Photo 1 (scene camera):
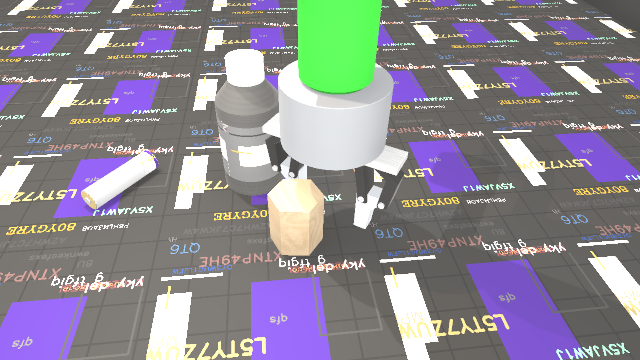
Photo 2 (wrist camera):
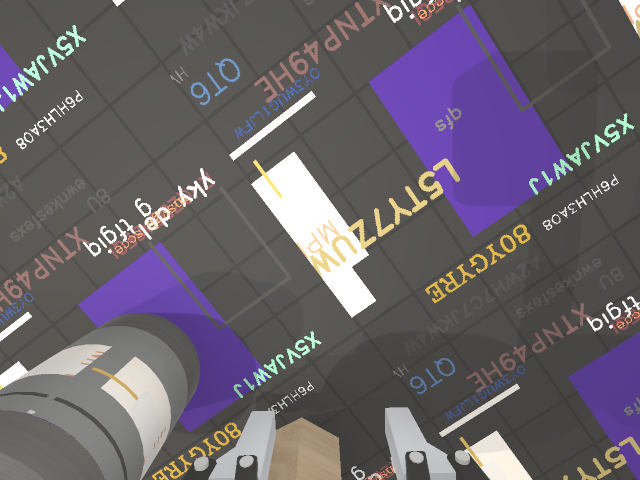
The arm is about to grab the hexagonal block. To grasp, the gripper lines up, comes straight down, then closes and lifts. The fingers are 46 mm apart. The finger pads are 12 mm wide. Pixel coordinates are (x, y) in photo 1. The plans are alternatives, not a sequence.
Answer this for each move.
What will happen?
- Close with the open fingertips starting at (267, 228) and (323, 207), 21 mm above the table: It's held firmly, and lifts cleanly.
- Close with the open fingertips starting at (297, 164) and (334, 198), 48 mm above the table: The fingers miss it, and close on air.
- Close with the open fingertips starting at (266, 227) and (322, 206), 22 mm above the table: It's held firmly, and lifts cleanly.
